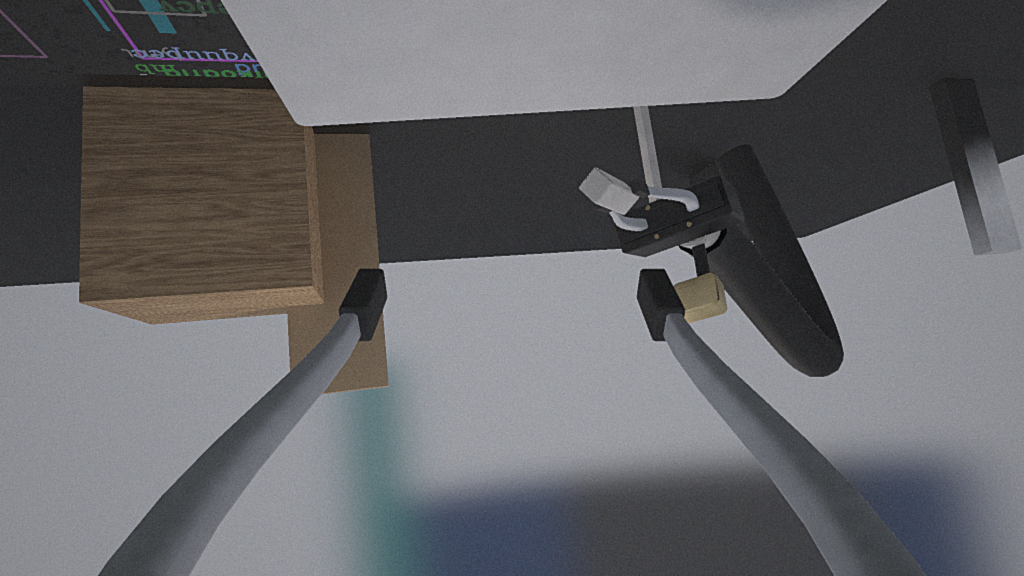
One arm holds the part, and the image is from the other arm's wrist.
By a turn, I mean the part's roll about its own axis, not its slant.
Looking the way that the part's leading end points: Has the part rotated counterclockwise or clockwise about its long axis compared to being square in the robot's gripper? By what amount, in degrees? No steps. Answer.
Clockwise, 30°
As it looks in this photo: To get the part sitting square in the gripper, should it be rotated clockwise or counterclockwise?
Clockwise
